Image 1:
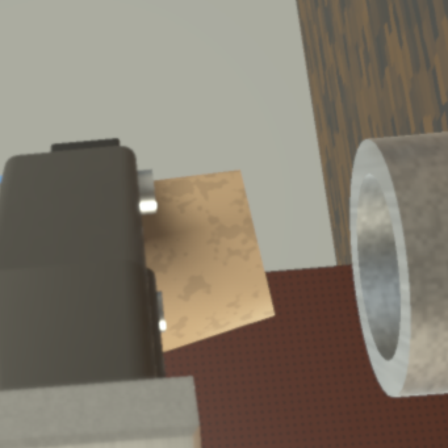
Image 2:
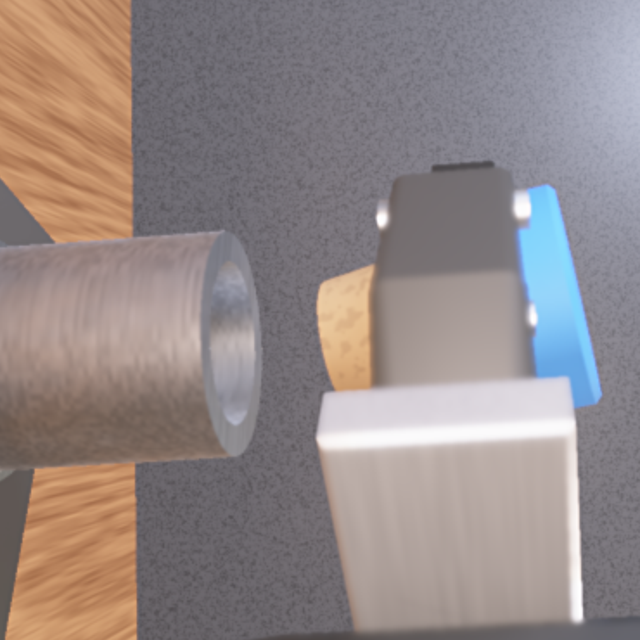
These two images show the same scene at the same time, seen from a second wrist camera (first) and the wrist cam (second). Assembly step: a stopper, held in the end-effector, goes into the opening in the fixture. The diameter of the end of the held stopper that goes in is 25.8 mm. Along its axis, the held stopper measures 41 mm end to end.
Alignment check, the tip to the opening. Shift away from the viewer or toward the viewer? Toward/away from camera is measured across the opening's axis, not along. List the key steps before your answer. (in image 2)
Image 2: tip at (339, 343), opening at (234, 342)
Image 1: tip at (257, 242), opening at (377, 267)
Let g be the gap along the axis, d the offset away from image 2's camera, and s the offset downward in image 2
s ≈ 1.4 mm
In image 2 it looks 17.1 mm out along the axis: 0.96 g + 0.26 d = 17.1
In image 1 it looks -5.0 mm across the axis (down is positive): -0.94 d - 0.35 s = -5.0
Solving: g = 16.5 mm, d = 4.8 mm
=> Toward
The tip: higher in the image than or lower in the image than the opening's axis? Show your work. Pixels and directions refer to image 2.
Tip at (339, 343), opening at (234, 342)
Gap along the axis ≈ 16.4 mm
Pushed straight in, it lands at (242, 350)
Its miss has a component of 8.3 px toward the bottom of the picture
Scale that way ≈ 6.06 px/mm
Offset = 8.3 / 6.06 = 1.4 mm
=> Lower
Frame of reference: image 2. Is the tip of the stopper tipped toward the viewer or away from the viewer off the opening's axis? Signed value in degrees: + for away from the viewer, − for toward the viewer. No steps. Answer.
+5
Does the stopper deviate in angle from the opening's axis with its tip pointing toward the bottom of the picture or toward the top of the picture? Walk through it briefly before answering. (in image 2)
Tip at (339, 343)
30 mm back along its center line: (513, 305)
If it were straight, that would be at (518, 331)
The difference has a component of 26.1 px toward the top of the picture
At about 6.1 px/mm, that's 26.1 / 6.1 = 4.3 mm
Its rear end leans asin(4.3 / 30) = 8° that way, so its tip points toward the bottom of the picture
=> Down
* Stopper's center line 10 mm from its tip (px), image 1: (189, 257)
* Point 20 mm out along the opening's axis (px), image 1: (235, 278)
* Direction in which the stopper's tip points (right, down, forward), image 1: [0.96, -0.23, -0.15]
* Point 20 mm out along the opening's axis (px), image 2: (355, 334)
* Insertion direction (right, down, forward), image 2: [-1.00, 0.07, 0.05]
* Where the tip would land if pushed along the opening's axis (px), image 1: (372, 232)
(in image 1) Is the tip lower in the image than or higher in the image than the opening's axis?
Higher
